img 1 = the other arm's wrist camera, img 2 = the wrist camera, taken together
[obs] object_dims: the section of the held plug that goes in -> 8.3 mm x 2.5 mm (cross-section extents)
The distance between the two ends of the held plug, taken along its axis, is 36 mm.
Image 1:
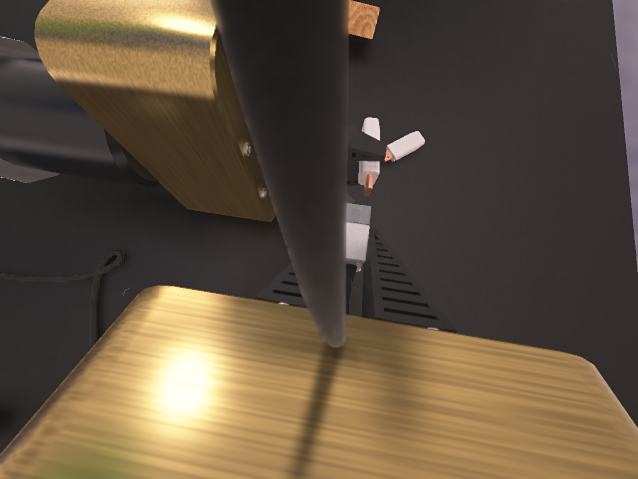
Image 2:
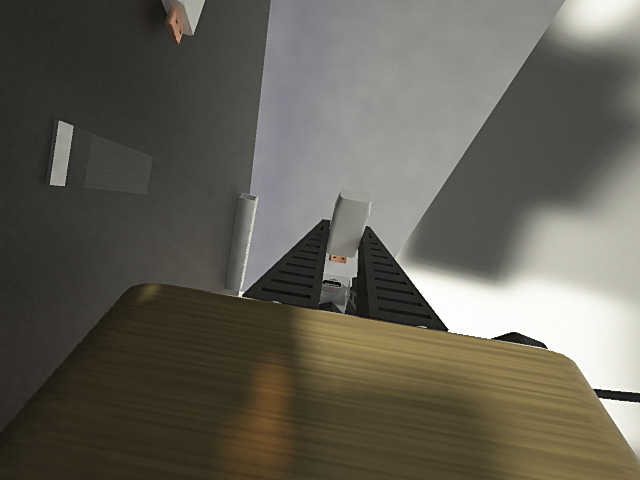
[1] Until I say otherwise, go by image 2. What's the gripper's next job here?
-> Tilt the held plug's rear end 2 degrees left and 4 degrees away from the camera, pivoting on its leading end. Roll it 2 degrees clockwise, as seen from its rear end. Move the held plug 4.5 mm toward the camera. Then slide it straight in.

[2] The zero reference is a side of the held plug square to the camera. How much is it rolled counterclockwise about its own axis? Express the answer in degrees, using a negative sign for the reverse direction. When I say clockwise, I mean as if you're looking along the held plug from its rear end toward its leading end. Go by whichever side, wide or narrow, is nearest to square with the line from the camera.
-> 9
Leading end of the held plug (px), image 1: (368, 191)
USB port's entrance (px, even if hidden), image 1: (355, 213)
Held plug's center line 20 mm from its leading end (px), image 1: (368, 154)
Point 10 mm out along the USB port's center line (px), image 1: (357, 193)
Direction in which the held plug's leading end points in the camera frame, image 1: [-0.08, 0.95, -0.32]
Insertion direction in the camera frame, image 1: [-0.16, 0.93, -0.34]
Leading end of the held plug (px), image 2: (337, 260)
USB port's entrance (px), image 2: (331, 283)
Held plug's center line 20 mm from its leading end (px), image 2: (346, 228)
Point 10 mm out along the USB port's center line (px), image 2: (335, 268)
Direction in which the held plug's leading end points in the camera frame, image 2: [-0.13, 0.71, 0.69]
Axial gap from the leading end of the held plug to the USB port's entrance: 11.0 mm
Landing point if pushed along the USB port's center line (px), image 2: (334, 276)
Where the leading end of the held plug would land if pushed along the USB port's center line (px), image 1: (365, 213)
